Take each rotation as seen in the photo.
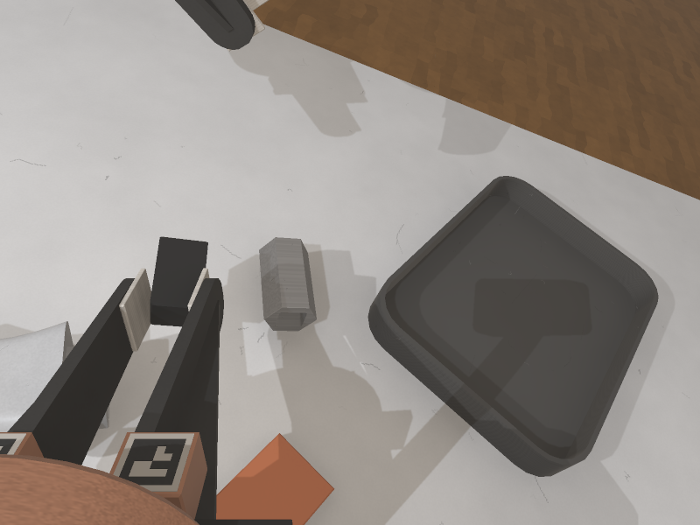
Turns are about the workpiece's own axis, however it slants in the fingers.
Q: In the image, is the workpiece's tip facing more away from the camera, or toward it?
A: away

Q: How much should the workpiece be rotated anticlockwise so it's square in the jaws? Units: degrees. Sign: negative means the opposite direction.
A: 17.3

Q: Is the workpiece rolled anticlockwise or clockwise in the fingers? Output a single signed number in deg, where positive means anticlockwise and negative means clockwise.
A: -17.3
